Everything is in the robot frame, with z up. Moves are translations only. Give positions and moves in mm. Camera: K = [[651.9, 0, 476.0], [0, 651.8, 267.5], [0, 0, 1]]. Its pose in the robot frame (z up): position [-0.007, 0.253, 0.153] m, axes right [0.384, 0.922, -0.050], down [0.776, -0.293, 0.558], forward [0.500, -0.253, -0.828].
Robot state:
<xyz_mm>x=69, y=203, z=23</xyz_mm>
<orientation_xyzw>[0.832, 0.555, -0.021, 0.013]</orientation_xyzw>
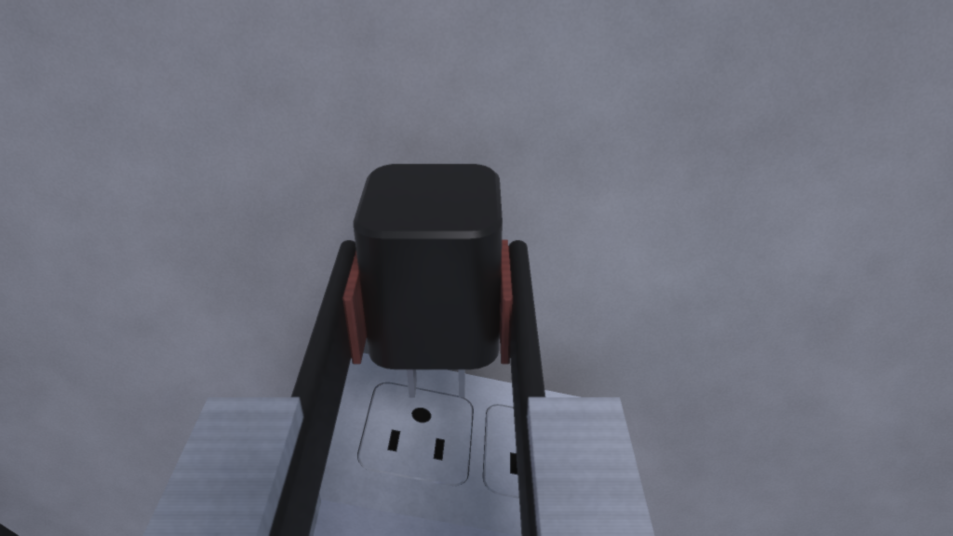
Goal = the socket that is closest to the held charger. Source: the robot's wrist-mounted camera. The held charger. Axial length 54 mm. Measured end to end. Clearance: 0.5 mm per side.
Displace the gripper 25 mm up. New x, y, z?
x=69, y=203, z=48
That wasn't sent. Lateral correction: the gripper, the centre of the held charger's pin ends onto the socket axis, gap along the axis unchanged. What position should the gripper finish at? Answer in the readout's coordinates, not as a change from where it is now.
x=68, y=202, z=24
